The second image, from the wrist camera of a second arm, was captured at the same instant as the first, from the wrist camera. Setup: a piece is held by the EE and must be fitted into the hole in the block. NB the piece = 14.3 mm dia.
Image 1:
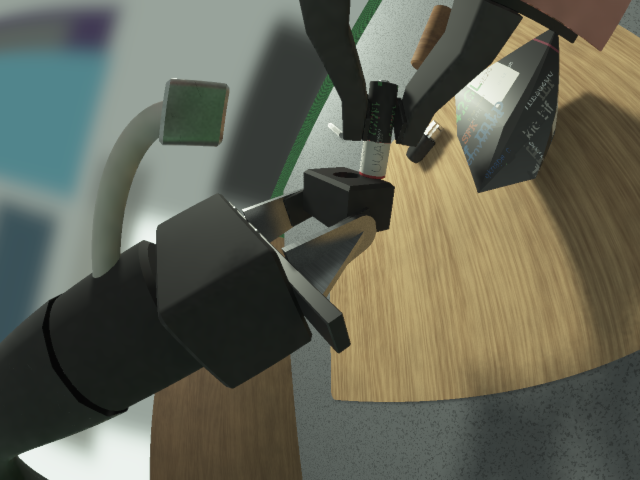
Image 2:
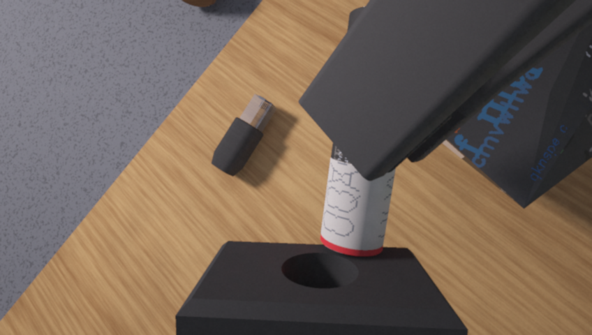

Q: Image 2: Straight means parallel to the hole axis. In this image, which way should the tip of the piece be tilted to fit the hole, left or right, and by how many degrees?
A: Right, 5 degrees
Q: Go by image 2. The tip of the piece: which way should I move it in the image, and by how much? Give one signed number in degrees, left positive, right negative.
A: -5°
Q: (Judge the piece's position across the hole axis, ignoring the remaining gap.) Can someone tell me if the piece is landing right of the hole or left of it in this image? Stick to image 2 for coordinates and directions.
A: It's landing right of it.
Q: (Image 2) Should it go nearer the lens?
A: Yes
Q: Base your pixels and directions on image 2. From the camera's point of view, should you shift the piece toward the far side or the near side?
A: The near side
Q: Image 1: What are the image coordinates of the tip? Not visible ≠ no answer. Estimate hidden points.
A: [372, 175]
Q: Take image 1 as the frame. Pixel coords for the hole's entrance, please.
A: [346, 174]
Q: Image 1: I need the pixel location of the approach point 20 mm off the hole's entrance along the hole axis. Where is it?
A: [348, 138]
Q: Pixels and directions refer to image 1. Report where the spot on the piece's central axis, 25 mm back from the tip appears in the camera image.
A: [378, 129]
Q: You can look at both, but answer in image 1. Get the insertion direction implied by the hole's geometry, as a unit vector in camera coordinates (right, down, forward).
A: [-0.03, 0.89, 0.45]
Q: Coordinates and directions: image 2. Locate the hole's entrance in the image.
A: [319, 268]
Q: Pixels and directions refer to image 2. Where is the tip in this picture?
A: [350, 244]
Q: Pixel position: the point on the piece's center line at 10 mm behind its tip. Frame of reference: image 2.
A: [356, 202]
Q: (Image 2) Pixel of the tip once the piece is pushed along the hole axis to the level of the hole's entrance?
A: [350, 247]
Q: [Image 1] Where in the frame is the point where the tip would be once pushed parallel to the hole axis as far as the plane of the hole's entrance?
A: [372, 176]
